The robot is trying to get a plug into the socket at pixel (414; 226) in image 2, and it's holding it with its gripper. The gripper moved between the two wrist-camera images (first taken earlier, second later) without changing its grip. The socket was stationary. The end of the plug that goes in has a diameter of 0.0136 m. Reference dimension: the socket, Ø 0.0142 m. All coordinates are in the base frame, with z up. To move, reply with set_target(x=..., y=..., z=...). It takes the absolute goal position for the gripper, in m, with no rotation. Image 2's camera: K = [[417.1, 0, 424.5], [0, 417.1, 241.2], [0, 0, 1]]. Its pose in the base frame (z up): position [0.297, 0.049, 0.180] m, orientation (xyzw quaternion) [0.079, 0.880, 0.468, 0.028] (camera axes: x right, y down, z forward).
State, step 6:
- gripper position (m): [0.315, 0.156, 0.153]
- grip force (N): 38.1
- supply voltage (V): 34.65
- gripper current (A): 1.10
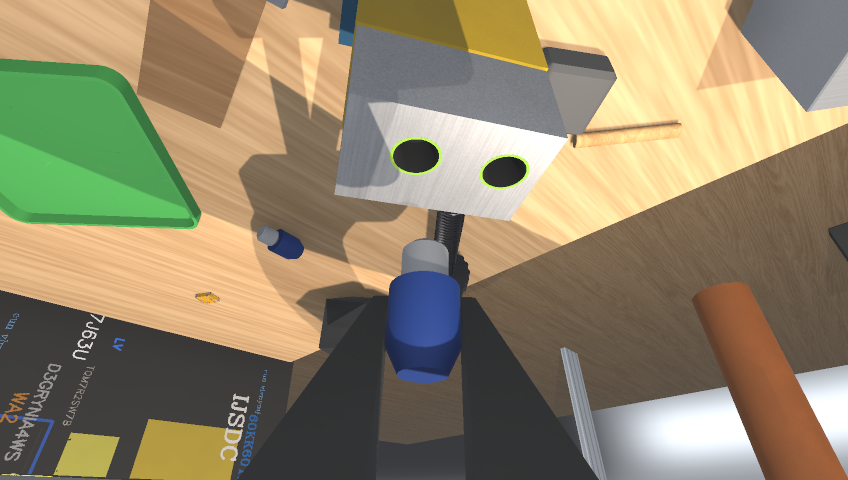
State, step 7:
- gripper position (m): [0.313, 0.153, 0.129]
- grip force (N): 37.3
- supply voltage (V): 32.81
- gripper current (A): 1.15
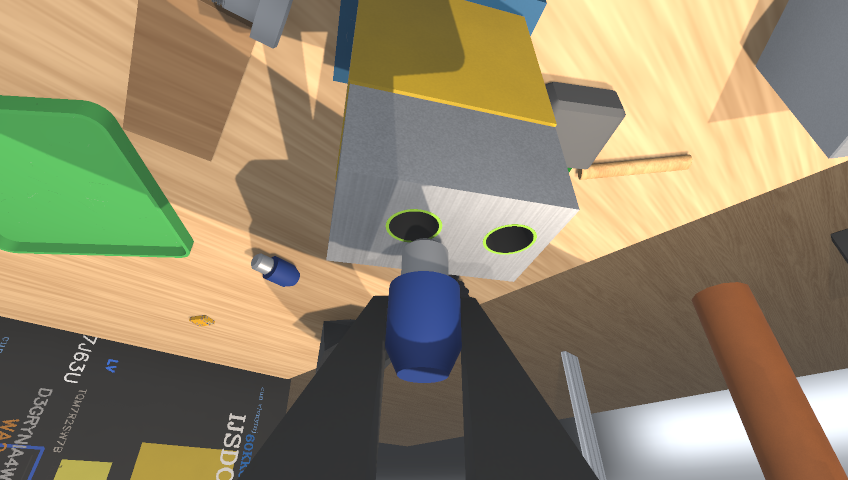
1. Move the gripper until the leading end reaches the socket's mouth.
set_target(x=0.315, y=0.144, z=0.128)
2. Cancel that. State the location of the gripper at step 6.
[0.315, 0.156, 0.153]
